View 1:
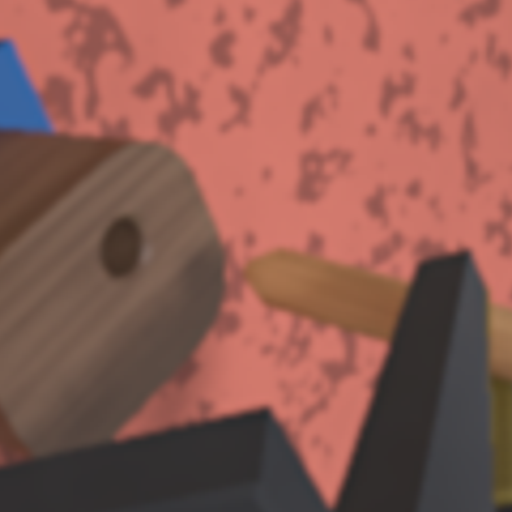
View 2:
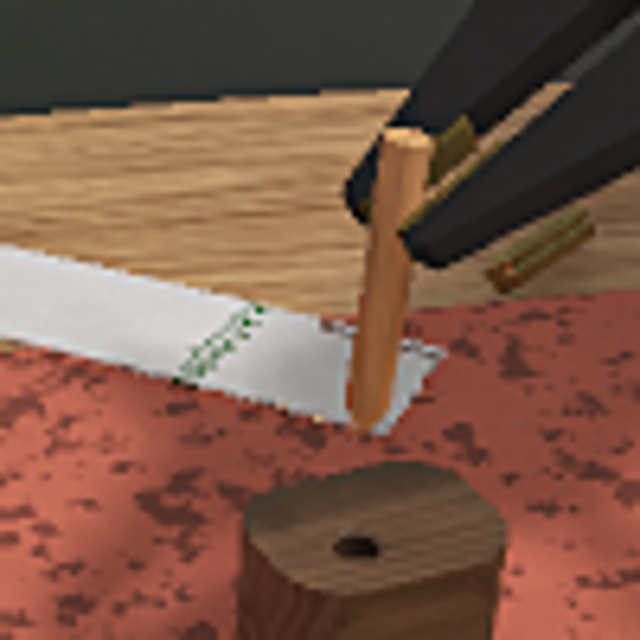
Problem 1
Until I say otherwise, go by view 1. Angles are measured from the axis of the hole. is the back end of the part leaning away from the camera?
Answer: no
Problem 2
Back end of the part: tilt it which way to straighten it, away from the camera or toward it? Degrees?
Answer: Away from the camera, 3°
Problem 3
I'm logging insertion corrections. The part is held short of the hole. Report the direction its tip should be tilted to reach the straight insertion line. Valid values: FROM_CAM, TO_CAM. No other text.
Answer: TO_CAM
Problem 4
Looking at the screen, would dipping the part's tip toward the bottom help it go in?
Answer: Yes
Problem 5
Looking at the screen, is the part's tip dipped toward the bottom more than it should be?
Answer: No
